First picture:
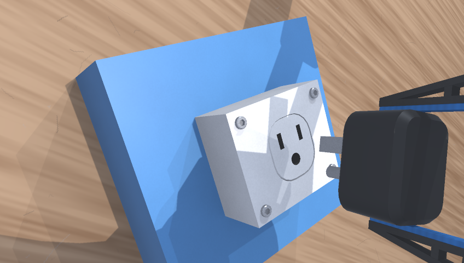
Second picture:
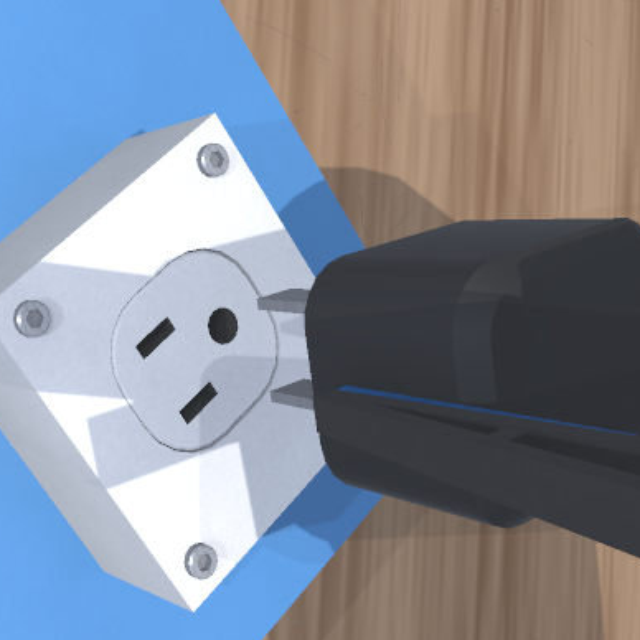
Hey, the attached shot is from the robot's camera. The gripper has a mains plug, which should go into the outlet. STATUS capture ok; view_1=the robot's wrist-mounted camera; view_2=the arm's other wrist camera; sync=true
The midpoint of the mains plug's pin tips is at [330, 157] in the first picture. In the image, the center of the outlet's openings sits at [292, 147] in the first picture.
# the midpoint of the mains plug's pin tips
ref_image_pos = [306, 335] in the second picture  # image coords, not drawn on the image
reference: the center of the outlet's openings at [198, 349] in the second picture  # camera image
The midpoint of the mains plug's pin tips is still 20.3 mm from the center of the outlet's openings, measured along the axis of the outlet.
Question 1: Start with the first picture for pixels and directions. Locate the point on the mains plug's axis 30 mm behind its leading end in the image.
[397, 165]
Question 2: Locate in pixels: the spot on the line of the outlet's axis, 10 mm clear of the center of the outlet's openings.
[309, 147]
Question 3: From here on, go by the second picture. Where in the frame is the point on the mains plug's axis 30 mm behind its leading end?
[508, 359]
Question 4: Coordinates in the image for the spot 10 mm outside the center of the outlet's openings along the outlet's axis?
[240, 351]
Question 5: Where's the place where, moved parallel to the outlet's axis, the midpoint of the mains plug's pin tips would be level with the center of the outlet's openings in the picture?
[215, 332]
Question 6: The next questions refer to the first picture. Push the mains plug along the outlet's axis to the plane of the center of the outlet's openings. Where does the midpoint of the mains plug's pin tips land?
[295, 155]
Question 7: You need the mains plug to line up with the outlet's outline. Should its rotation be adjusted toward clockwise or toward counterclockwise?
It should be adjusted toward counterclockwise.
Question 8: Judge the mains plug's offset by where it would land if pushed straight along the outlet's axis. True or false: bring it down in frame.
False
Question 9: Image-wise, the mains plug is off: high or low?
Low
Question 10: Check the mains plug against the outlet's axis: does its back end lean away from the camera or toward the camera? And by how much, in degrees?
Toward, 5 degrees
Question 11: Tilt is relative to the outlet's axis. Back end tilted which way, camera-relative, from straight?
Toward the camera.
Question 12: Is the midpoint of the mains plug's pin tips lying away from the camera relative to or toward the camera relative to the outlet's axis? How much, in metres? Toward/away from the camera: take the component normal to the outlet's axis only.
Away, 0.0017 m
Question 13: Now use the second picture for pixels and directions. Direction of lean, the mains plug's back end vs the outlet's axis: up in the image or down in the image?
Down
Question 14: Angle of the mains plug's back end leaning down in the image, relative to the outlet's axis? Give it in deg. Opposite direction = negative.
4
